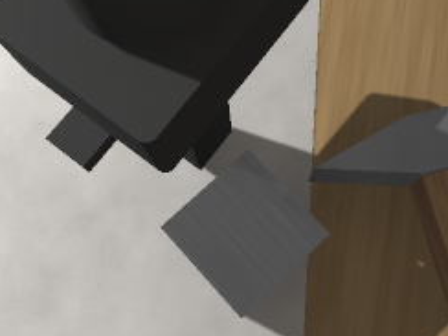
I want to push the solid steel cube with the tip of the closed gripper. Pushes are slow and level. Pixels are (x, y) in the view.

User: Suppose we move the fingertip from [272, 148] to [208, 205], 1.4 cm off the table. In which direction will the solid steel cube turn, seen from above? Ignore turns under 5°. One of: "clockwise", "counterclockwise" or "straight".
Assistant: counterclockwise
